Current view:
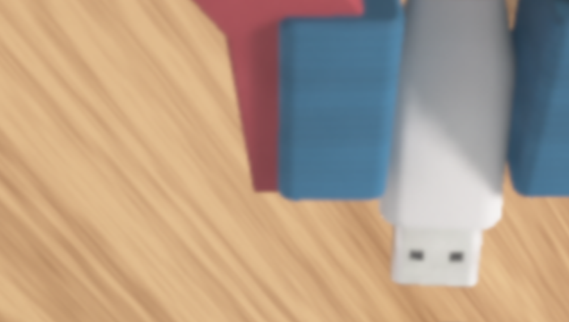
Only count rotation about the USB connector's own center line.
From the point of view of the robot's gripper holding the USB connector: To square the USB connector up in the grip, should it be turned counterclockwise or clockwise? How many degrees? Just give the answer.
5 degrees counterclockwise

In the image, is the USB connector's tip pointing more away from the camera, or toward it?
Away
